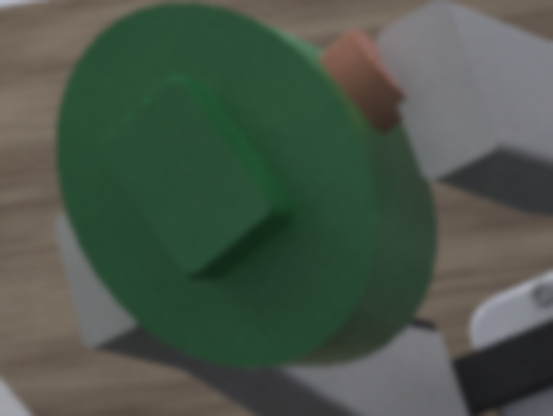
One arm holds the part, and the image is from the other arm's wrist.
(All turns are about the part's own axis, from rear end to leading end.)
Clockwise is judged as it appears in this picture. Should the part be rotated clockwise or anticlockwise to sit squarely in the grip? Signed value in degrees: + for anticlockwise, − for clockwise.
-14
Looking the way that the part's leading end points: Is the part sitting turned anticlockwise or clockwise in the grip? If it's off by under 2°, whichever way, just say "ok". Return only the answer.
clockwise
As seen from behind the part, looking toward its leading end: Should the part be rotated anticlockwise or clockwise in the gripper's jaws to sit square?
anticlockwise
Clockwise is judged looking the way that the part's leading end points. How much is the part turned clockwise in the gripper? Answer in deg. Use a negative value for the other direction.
14
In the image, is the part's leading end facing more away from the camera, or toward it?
toward
